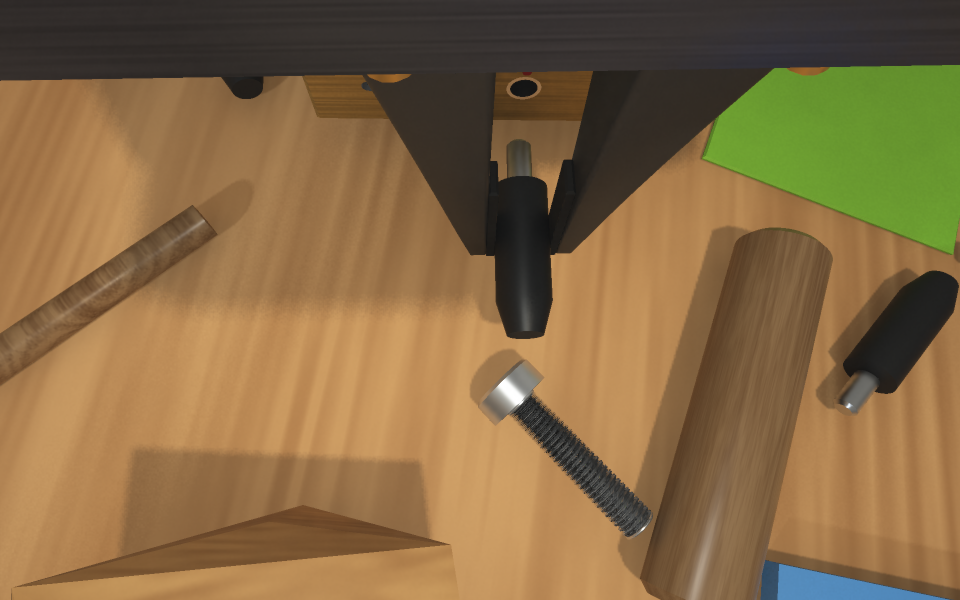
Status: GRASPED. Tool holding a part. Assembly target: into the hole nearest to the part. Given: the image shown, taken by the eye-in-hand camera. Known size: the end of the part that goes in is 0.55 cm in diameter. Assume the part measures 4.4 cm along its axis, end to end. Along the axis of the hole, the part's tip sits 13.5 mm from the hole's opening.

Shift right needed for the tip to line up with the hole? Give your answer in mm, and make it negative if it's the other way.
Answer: 1.8
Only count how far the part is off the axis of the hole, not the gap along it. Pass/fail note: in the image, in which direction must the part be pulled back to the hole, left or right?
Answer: Right
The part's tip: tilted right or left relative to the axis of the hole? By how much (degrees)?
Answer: 0°
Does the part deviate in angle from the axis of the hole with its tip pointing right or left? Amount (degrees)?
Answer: 0°
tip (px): (518, 143)
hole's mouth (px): (523, 88)
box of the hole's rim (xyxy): [510, 79, 537, 96]
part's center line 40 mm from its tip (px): (524, 318)
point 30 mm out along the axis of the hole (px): (529, 208)
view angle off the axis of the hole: 54°
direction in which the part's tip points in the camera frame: [-0.01, -0.96, 0.27]
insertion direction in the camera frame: [-0.02, -0.96, 0.29]
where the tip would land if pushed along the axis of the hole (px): (516, 91)
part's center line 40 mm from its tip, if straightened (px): (526, 317)
